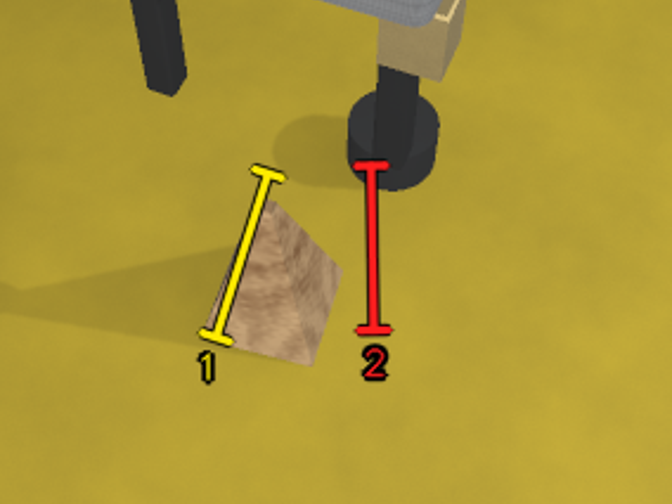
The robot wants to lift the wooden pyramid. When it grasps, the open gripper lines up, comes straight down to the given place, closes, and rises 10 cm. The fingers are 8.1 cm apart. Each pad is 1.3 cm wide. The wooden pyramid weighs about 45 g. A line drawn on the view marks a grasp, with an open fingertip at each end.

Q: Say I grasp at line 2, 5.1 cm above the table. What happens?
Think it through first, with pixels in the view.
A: Open fingertips: (373, 330) and (371, 165)
Way in: clear.
Between the pads: nothing. They close 2.4 cm to the side of it.
Answer: The fingers miss it, and close on air.
